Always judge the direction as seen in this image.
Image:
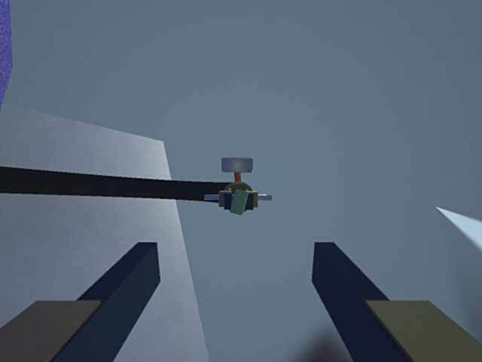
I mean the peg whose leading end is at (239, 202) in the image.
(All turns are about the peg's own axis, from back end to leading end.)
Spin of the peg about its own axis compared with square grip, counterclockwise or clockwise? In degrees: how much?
16° clockwise

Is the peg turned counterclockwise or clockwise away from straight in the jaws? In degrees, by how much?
16° clockwise
